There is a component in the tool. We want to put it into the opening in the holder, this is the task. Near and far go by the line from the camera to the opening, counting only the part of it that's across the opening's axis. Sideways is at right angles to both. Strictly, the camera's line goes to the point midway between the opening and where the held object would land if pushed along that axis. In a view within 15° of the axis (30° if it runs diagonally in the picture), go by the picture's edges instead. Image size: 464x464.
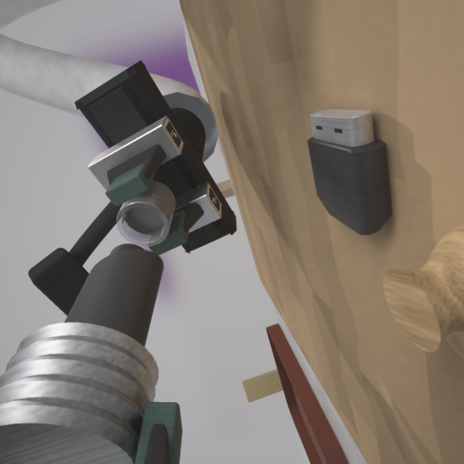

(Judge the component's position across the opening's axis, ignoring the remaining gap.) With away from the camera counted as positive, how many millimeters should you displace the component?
-1.9 mm

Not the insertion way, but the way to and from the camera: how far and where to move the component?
1.9 mm closer to the camera

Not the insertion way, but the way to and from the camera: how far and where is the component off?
1.9 mm too far from the camera
